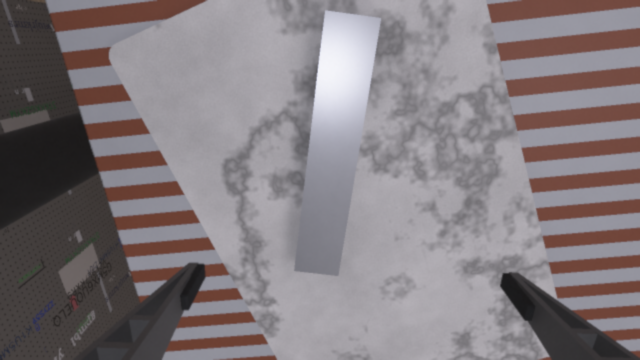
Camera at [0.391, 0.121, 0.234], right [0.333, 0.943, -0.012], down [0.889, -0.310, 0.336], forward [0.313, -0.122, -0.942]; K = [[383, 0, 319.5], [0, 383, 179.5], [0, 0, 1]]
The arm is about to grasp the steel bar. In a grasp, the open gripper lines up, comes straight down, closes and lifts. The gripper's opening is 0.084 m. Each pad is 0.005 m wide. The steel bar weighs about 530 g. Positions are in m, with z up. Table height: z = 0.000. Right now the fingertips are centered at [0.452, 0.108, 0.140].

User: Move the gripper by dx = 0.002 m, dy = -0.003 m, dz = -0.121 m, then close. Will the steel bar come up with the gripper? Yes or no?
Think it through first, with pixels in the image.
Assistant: Open fingertips: [263, 159] and [406, 163]
Their height above the table: 0.018 m
Way in: clear.
Between the pads: nothing. They close 0.004 m short of it.
Answer: No
